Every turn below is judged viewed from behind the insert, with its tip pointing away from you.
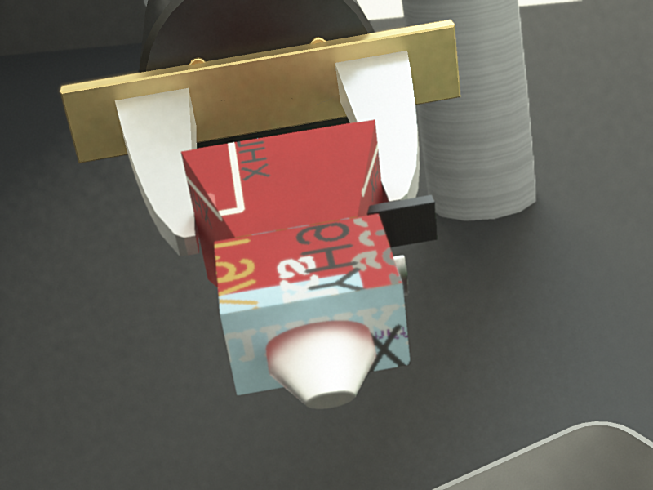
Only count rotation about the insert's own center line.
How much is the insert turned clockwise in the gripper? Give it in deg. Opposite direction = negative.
0
